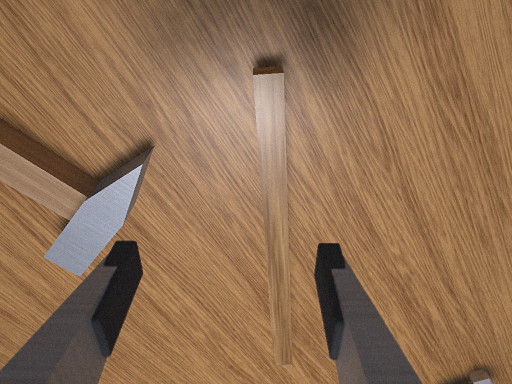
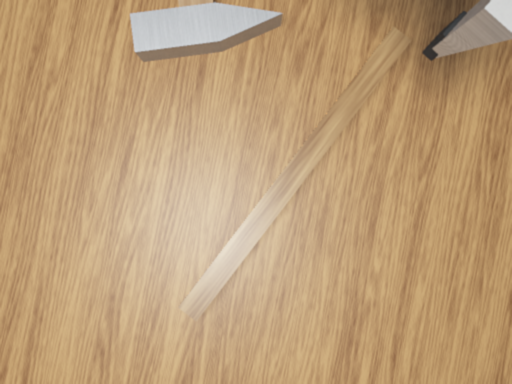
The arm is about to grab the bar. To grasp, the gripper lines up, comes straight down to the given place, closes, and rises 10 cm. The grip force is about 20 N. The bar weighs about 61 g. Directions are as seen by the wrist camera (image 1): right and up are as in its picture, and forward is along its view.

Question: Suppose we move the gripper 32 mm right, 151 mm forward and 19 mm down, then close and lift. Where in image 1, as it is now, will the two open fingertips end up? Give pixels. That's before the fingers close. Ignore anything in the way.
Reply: (243, 245) and (324, 246)

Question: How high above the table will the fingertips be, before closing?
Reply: 13 mm

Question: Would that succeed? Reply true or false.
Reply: true
